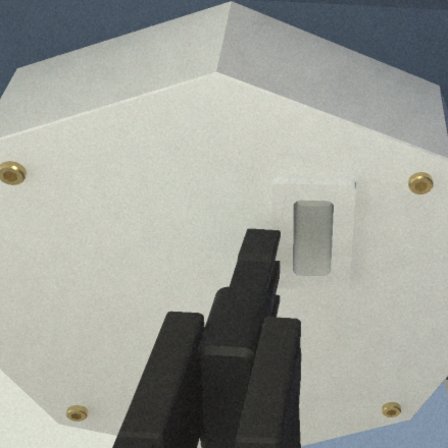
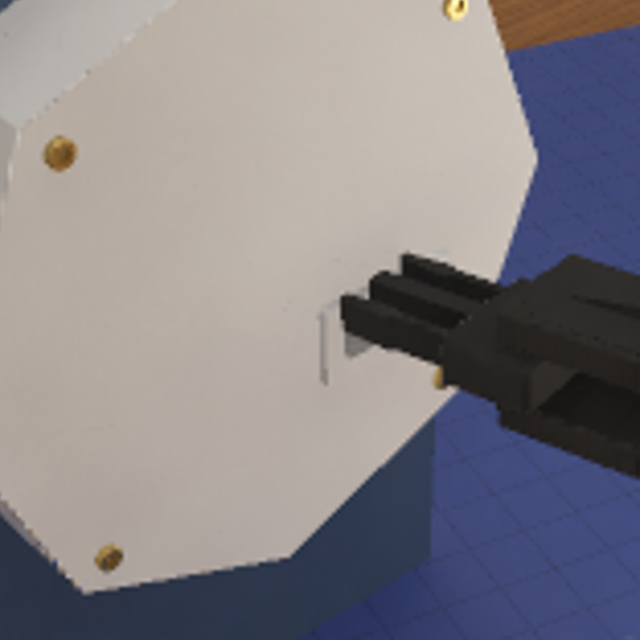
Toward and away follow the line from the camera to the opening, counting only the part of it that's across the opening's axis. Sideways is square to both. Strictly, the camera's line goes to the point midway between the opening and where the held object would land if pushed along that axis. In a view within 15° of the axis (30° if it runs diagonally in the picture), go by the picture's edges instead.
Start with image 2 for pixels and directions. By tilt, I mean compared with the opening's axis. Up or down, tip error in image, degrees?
Down 11°
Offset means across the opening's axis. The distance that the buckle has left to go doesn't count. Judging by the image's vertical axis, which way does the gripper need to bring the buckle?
Down
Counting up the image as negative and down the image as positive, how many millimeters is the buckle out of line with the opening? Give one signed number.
-2.6 mm
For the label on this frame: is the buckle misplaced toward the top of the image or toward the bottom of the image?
Top
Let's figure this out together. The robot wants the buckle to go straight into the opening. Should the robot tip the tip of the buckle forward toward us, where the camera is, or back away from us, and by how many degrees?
Back away from us, 4 degrees.
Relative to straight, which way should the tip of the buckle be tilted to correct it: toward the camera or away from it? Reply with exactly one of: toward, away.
away
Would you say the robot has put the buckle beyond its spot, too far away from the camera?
No
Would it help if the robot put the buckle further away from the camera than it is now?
Yes
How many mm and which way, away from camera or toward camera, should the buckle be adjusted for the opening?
10.9 mm away from the camera.
